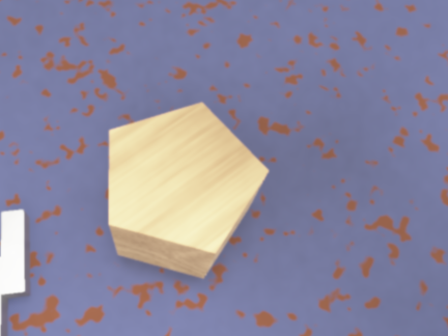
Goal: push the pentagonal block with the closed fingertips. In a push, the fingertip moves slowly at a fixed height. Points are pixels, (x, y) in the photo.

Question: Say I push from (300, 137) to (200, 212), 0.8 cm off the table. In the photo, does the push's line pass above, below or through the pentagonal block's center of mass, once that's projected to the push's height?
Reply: Below it

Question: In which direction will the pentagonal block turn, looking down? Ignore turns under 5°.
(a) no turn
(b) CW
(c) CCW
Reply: b
